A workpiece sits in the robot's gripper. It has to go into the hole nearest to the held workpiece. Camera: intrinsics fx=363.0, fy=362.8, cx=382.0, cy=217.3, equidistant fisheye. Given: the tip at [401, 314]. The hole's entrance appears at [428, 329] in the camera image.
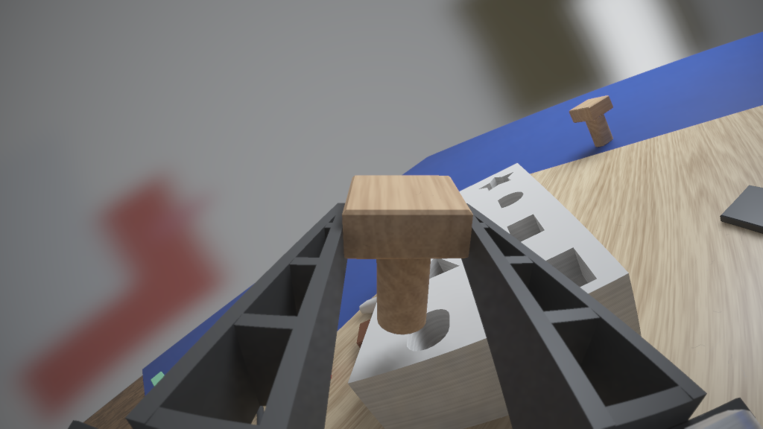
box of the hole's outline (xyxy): [406, 309, 449, 351]
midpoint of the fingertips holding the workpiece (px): [402, 219]
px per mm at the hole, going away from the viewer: 1.3
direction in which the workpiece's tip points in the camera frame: [0.00, 0.92, 0.39]
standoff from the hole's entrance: 14.5 mm
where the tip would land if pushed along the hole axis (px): [419, 343]
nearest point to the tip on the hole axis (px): [411, 300]

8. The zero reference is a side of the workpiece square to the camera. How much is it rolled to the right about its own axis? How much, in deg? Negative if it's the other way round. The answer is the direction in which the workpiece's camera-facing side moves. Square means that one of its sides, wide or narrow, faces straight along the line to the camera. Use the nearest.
3.7

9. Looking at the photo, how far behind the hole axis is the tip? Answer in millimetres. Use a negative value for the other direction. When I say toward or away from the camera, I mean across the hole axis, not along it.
-5.6

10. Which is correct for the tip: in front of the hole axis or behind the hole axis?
in front

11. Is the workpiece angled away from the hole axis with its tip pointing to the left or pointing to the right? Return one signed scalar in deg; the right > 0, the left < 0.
-26.3

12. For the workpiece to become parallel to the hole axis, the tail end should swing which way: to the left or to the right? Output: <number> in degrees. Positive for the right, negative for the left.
-26.3

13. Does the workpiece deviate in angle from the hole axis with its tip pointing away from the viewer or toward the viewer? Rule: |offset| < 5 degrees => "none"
away

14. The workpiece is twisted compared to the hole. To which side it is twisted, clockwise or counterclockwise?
Counterclockwise

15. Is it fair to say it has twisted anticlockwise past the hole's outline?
Yes
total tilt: 30.7 degrees
